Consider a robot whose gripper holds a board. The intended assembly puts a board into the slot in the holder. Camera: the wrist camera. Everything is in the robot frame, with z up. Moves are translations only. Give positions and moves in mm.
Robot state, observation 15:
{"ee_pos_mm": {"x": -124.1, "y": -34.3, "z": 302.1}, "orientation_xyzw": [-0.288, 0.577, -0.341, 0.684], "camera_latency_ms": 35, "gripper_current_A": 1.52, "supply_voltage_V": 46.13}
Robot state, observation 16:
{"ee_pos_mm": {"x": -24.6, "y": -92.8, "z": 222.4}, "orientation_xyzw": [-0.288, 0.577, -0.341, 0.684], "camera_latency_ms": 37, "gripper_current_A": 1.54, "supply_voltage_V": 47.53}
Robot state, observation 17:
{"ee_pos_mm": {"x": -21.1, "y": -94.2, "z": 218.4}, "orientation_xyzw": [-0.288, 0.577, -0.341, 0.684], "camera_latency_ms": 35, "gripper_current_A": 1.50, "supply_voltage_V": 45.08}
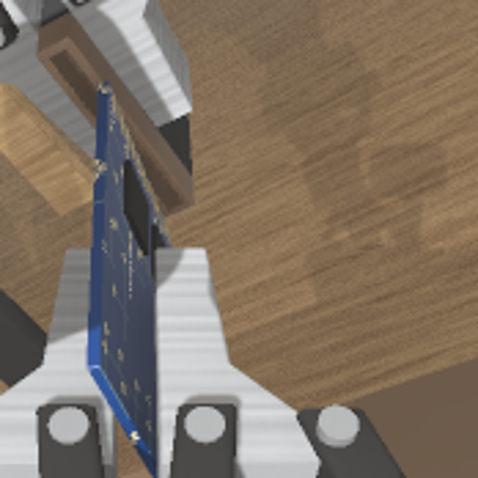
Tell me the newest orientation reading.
[-0.288, 0.577, -0.341, 0.684]

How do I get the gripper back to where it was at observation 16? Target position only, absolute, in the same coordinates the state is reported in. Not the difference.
{"x": -24.6, "y": -92.8, "z": 222.4}
